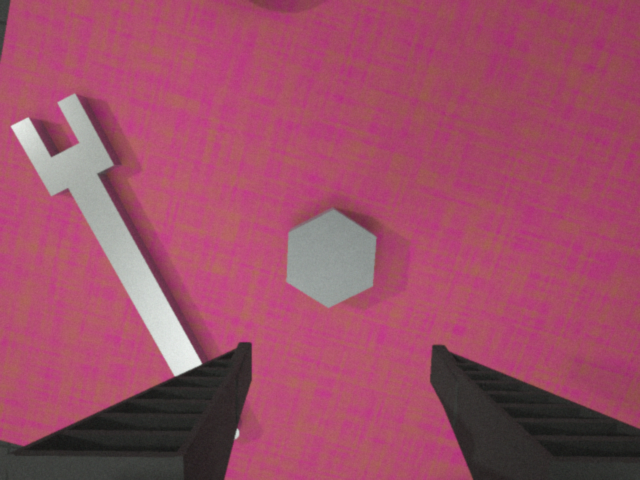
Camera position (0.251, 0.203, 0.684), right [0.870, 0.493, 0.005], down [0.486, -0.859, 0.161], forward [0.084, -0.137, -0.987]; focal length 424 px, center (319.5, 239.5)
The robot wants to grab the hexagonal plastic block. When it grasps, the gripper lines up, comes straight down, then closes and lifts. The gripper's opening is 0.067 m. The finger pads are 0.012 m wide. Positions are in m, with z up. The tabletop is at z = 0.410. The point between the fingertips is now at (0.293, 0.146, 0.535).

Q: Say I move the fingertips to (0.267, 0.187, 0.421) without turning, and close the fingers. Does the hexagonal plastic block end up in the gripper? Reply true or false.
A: false

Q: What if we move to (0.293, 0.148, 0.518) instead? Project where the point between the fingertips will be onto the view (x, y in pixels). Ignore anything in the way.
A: (341, 340)

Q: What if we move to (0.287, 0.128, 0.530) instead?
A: (303, 387)
